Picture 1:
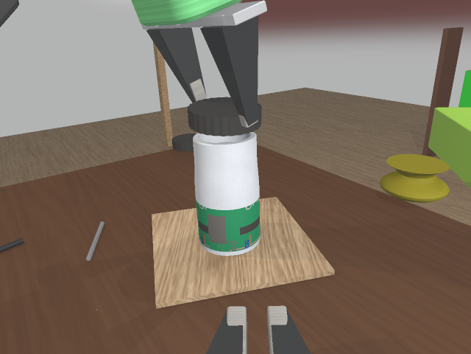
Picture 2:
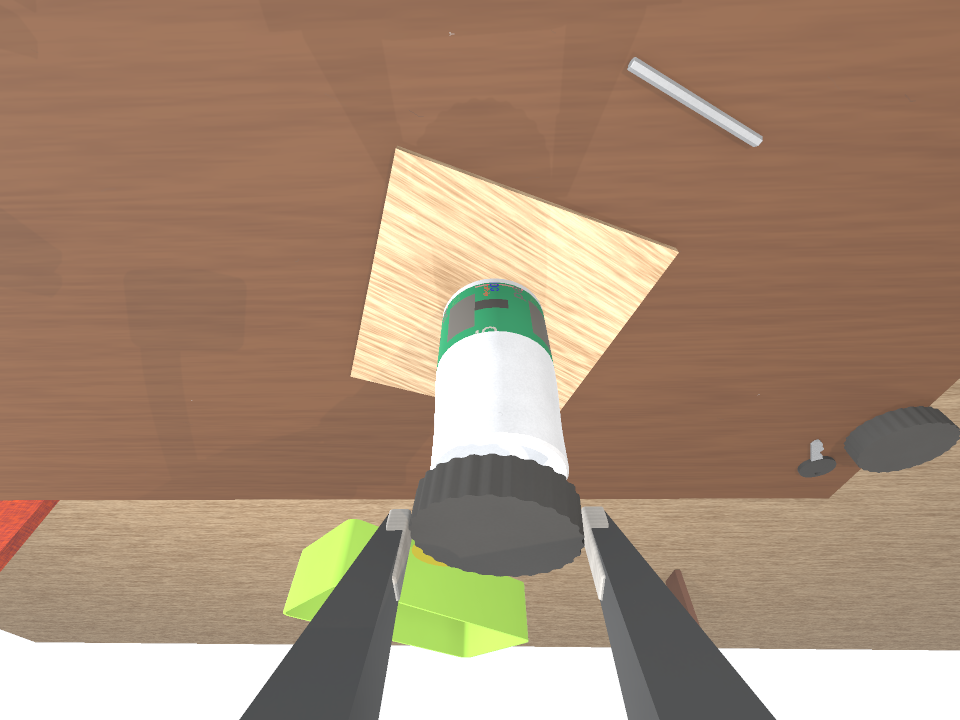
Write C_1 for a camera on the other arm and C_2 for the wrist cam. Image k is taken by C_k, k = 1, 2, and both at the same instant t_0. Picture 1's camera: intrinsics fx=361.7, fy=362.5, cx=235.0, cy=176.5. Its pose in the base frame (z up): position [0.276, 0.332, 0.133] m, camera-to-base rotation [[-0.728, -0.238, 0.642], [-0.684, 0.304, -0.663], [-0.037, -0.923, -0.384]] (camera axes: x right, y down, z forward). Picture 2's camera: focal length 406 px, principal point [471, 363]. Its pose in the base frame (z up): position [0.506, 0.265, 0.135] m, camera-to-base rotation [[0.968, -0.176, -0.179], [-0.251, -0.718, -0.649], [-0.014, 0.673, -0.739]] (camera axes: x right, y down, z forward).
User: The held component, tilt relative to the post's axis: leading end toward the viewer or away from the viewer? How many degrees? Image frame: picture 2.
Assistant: 1° away

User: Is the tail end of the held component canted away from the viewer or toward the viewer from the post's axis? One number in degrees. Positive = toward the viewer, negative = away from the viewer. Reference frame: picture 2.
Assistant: 1
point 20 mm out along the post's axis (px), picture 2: [501, 529]
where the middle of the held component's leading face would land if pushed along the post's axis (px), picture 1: [225, 135]
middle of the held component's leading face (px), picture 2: [496, 502]
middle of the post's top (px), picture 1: [224, 135]
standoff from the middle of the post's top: 10 mm
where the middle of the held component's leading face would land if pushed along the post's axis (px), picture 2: [496, 478]
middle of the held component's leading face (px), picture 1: [225, 123]

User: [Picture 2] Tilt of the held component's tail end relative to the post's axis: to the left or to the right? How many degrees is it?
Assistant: 5° left

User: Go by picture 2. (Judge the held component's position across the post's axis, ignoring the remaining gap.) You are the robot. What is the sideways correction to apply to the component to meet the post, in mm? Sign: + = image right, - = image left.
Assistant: +1 mm

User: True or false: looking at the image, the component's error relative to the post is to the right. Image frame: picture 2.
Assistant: False
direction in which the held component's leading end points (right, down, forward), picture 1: [0.00, 0.89, 0.45]
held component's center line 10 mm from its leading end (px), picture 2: [495, 529]
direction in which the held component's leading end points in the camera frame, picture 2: [0.09, -0.66, 0.74]
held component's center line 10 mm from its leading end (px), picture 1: [224, 111]
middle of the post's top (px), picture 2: [499, 477]
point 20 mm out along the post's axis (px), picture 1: [223, 111]
